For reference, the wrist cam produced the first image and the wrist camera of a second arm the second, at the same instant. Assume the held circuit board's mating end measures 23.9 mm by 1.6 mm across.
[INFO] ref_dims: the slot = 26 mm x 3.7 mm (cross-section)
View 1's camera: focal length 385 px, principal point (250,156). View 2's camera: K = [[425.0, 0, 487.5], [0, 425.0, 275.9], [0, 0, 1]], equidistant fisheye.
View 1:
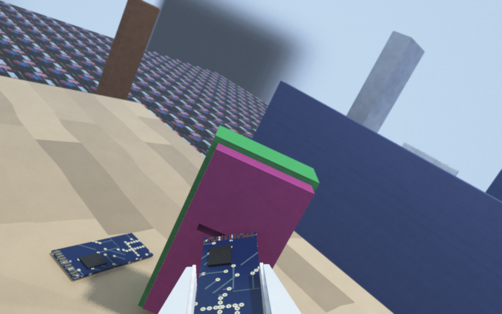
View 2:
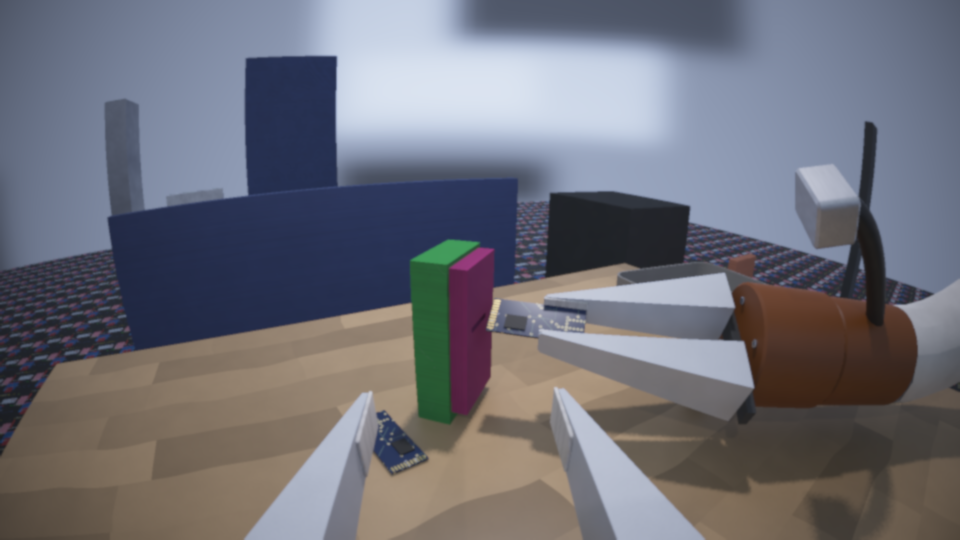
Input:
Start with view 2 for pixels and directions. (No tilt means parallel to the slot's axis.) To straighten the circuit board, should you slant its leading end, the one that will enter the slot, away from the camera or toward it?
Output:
away
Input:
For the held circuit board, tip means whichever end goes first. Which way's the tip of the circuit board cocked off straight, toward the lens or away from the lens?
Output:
Toward
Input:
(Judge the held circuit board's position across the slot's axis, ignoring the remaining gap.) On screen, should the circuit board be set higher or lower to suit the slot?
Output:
lower
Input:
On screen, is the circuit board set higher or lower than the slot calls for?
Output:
higher
